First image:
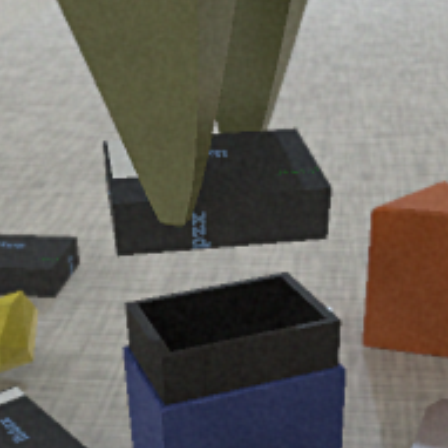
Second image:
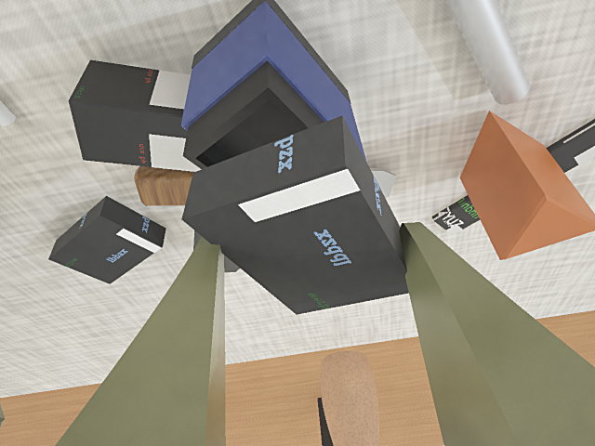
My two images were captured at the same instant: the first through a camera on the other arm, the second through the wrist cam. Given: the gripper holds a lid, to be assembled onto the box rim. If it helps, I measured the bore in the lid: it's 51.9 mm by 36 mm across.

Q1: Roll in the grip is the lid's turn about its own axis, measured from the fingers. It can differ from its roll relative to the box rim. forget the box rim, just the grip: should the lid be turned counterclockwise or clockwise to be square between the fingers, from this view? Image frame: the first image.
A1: clockwise

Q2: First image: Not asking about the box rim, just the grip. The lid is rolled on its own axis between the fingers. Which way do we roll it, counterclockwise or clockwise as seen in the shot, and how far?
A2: Clockwise, 29°

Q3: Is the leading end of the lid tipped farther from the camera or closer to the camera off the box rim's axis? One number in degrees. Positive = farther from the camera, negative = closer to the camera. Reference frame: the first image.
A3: 7

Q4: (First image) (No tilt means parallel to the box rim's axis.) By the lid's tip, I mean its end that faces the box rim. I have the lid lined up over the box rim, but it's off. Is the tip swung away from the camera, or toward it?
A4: Away from the camera.

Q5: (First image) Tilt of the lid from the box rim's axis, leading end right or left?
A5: left

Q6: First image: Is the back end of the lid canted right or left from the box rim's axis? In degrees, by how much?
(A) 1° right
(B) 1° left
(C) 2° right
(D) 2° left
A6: C

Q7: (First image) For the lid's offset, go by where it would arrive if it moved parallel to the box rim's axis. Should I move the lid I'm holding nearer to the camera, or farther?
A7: I should move it nearer.

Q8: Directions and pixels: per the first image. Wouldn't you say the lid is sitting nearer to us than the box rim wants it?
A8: No

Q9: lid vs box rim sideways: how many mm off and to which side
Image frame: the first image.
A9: 4.2 mm, left

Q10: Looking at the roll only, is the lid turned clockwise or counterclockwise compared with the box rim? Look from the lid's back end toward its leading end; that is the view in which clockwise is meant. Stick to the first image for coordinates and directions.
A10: clockwise

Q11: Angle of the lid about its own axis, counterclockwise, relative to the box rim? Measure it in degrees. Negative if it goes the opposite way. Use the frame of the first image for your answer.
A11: -11
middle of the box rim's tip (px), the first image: [229, 311]
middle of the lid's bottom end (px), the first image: [211, 213]
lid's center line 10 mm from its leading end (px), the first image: [211, 179]
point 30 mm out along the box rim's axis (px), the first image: [227, 206]
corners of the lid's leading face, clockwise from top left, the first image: [106, 190], [293, 176], [327, 239], [116, 257]
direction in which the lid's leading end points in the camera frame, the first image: [0.01, 0.77, 0.63]
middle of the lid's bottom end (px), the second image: [314, 213]
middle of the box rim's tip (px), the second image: [281, 173]
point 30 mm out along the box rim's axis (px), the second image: [286, 247]
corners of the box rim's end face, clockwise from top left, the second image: [182, 156], [268, 87], [367, 188], [290, 233]
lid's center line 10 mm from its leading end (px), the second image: [314, 244]
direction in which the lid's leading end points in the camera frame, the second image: [0.03, -0.80, 0.60]
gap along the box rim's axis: 24.5 mm
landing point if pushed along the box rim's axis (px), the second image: [306, 154]
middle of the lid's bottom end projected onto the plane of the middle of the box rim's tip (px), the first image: [214, 295]
